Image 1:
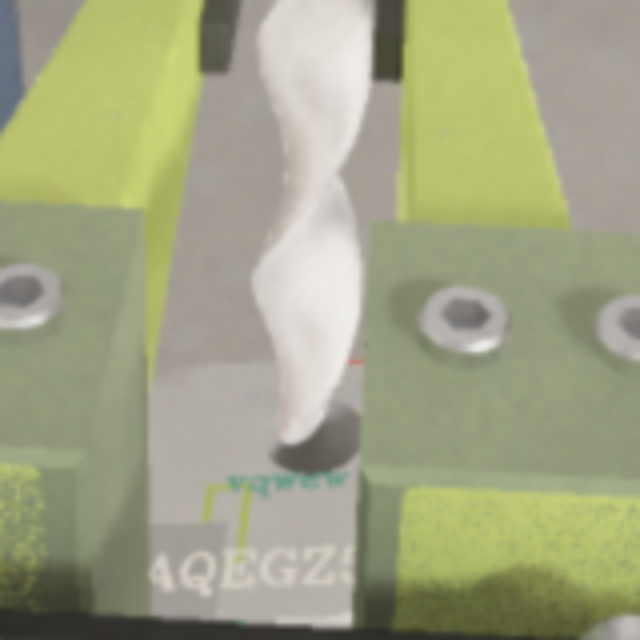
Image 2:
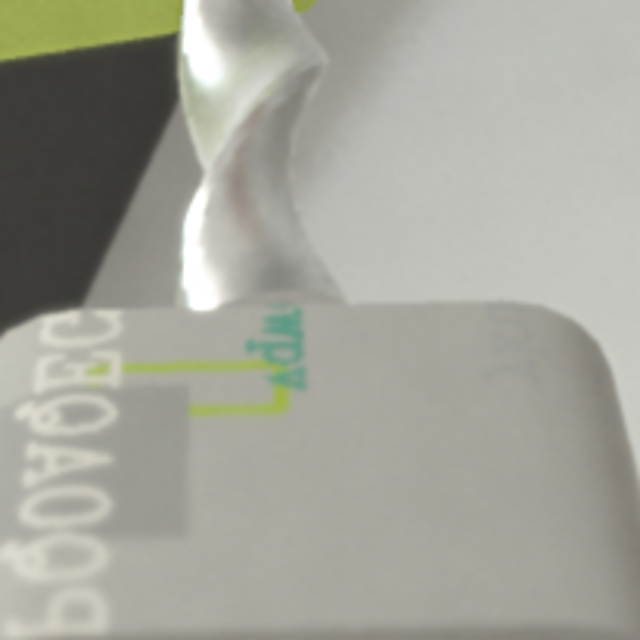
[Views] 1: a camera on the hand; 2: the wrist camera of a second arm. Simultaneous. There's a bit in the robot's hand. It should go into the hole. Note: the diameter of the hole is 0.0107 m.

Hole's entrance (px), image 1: (315, 435)
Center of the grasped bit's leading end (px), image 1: (303, 405)
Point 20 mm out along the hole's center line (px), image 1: (295, 284)
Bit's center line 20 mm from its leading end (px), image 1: (308, 243)
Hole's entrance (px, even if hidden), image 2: (392, 434)
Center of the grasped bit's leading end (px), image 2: (262, 324)
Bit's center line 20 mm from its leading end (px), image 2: (255, 128)
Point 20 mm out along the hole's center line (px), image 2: (371, 248)
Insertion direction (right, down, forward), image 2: [0.01, 0.68, -0.73]
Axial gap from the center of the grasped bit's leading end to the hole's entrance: 11.0 mm
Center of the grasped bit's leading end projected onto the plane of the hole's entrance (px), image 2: (265, 432)
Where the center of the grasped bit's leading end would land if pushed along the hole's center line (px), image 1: (313, 488)
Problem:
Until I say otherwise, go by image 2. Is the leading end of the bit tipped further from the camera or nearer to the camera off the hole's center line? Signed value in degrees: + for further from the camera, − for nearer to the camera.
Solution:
7
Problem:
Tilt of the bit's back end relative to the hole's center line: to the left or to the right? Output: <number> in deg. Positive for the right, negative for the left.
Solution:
0
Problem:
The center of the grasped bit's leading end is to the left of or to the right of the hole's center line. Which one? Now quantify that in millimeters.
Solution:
Left, 7.1 mm
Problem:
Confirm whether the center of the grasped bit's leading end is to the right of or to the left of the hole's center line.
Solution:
Left
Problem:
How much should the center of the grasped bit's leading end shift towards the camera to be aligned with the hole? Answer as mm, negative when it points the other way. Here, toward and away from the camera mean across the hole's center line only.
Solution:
-0.8
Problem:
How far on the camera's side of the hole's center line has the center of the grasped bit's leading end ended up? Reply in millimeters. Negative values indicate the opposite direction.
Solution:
0.8
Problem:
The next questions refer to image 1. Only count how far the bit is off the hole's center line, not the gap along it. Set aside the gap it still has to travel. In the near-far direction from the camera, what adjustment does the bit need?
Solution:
Move it farther from the camera.
